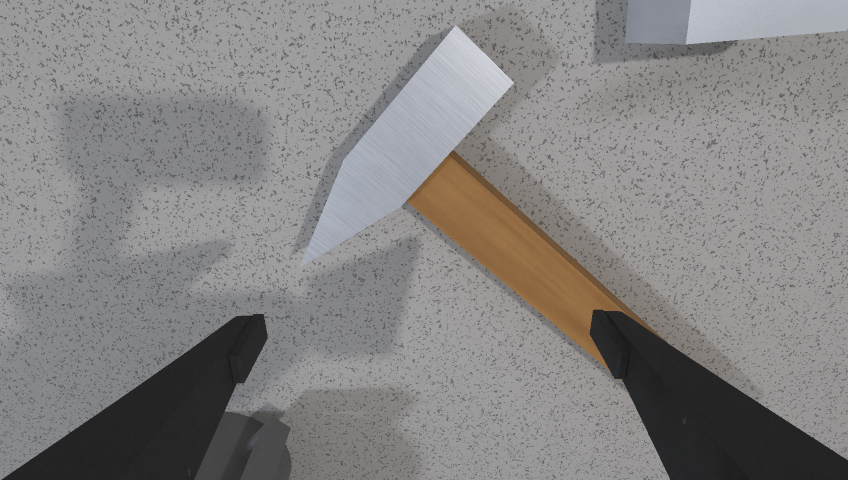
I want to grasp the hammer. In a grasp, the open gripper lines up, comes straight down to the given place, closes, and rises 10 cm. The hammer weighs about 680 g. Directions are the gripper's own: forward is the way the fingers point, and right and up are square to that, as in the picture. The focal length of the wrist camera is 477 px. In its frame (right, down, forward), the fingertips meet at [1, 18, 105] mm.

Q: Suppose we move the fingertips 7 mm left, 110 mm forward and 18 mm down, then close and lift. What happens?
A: A finger hits the hammer on the way in.
